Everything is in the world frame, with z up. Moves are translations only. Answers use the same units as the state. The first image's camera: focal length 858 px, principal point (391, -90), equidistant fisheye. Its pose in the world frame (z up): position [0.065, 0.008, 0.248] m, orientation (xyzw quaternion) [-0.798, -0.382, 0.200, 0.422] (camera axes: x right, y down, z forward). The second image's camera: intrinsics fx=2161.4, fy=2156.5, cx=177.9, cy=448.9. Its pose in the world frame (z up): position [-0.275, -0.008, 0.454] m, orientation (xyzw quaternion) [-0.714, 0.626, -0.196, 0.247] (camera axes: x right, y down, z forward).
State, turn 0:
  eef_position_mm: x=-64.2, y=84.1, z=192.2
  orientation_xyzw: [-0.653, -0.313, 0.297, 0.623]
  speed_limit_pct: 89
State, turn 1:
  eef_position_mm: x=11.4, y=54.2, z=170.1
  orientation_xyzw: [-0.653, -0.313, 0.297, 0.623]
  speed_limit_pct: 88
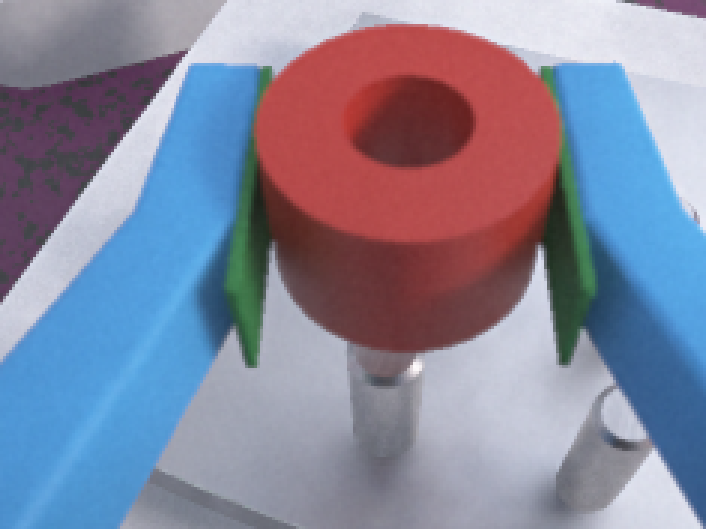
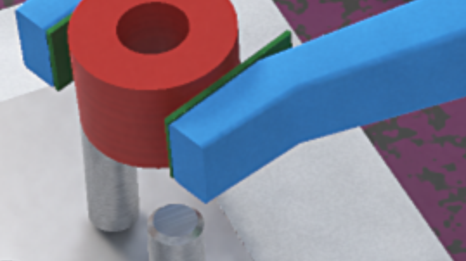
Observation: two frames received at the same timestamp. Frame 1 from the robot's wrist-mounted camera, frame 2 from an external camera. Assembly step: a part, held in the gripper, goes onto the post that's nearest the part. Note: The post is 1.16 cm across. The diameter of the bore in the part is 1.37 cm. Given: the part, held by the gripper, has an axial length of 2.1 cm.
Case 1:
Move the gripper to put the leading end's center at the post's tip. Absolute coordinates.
x=9.9, y=52.1, z=140.6
